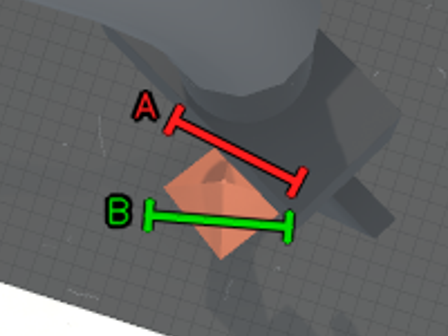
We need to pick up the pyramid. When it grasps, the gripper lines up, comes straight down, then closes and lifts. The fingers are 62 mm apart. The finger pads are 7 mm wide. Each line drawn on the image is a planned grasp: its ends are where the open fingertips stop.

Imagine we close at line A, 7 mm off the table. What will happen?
It slips out as the fingers close.
